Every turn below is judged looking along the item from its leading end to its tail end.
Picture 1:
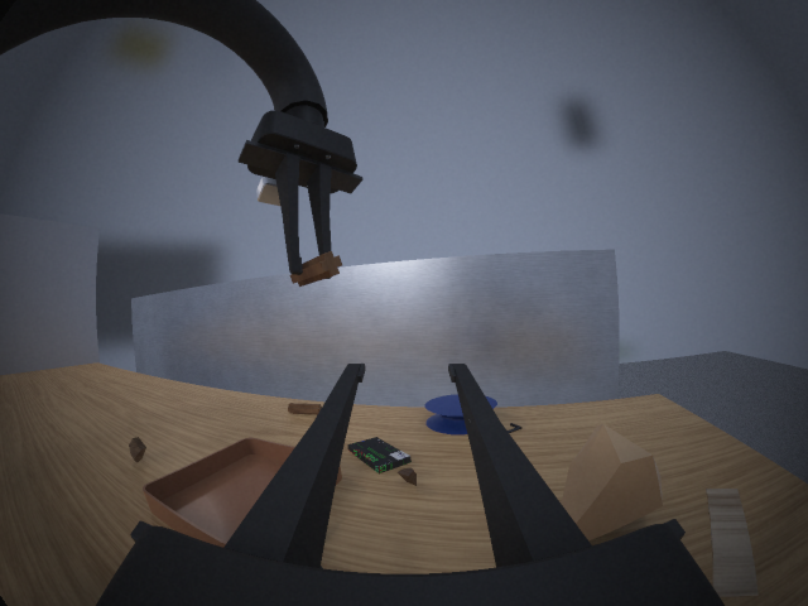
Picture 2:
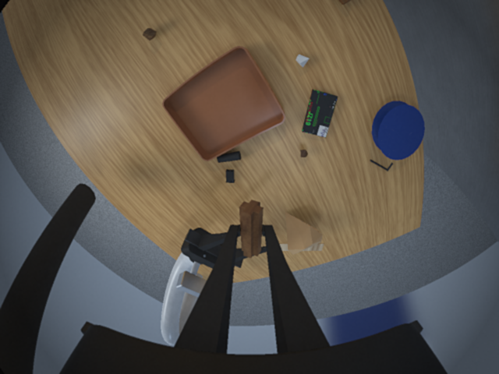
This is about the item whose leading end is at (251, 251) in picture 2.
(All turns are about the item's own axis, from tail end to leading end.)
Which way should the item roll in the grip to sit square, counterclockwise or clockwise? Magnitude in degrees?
26° clockwise
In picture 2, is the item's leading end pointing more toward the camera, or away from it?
away
